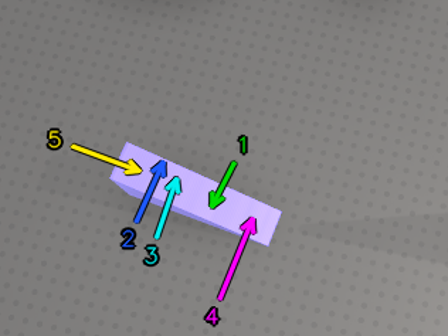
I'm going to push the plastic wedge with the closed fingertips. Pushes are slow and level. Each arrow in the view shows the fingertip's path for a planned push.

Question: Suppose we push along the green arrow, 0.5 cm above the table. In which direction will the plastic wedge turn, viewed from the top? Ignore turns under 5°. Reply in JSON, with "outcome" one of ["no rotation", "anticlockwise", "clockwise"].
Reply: {"outcome": "clockwise"}
